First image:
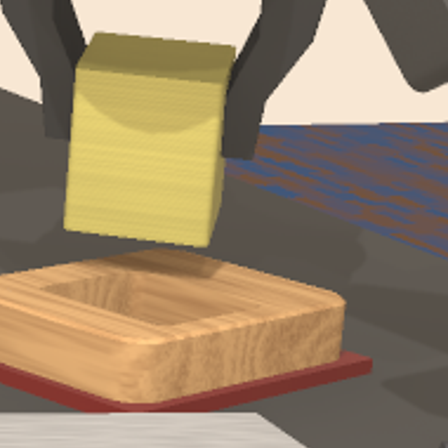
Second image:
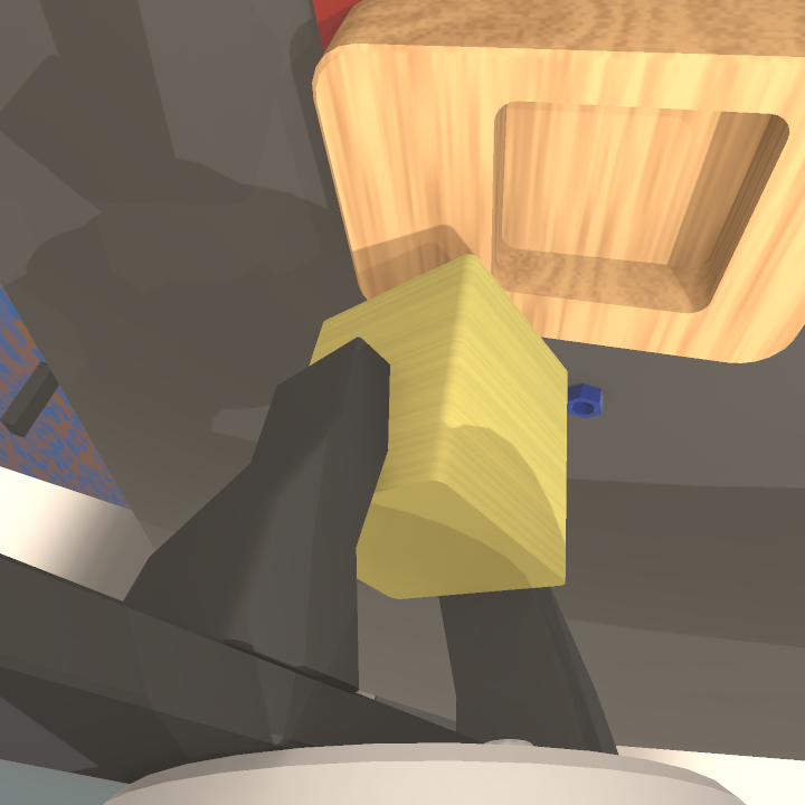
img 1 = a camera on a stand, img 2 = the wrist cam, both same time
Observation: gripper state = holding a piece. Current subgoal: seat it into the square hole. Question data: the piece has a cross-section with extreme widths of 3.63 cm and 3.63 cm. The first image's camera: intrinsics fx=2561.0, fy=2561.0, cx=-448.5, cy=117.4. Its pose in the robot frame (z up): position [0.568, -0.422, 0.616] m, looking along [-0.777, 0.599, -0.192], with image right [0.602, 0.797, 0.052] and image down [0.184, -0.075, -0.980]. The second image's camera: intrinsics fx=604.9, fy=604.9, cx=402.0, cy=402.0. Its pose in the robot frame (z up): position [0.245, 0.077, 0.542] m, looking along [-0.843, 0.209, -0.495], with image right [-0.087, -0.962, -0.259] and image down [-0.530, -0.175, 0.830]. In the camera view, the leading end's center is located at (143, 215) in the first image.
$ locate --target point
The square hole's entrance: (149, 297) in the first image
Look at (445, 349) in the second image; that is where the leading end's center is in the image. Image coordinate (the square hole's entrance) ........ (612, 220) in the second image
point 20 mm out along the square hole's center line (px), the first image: (157, 218)
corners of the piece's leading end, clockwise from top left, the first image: (82, 185), (221, 201), (207, 247), (62, 229)
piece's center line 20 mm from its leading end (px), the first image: (149, 142)
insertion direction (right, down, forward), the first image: [-0.05, 0.98, 0.19]
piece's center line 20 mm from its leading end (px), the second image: (431, 432)
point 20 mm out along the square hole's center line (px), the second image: (600, 312)
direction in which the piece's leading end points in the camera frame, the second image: [0.16, -0.80, 0.57]
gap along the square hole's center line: 12.4 mm
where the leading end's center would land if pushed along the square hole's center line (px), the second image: (458, 302)
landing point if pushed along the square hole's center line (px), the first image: (138, 261)
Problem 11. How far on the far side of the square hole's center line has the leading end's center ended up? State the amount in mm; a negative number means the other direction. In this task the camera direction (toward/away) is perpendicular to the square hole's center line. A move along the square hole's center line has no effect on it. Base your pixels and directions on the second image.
27.4
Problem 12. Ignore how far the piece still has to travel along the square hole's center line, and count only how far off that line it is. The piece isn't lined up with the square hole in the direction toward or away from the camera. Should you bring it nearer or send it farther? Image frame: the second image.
Nearer
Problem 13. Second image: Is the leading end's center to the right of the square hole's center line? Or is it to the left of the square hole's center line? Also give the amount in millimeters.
left, 24.2 mm
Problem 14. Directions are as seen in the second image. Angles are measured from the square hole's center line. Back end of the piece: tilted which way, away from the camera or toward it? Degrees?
Toward the camera, 5°
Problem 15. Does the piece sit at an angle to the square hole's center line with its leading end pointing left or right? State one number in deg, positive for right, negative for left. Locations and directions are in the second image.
-6
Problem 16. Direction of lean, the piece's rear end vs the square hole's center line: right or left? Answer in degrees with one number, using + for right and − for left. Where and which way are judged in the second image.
6
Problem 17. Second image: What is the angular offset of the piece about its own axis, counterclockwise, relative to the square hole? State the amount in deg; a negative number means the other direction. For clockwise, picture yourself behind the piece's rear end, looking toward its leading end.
33
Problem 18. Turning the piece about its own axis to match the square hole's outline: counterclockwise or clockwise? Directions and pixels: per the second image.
clockwise
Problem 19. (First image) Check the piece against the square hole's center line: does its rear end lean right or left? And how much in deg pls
0°
